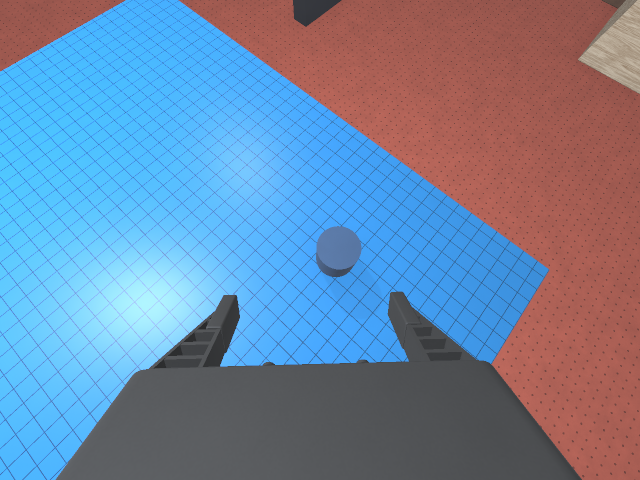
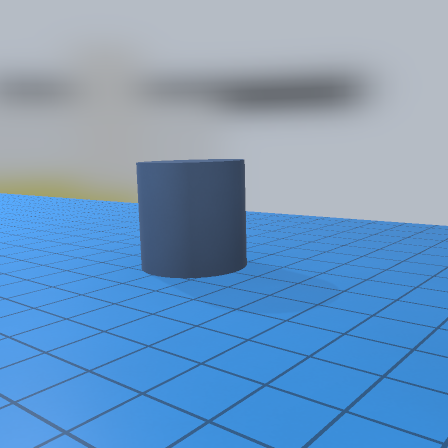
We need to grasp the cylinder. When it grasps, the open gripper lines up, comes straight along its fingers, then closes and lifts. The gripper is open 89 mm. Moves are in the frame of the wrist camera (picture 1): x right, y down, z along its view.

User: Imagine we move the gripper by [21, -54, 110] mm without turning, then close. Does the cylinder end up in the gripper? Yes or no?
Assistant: No
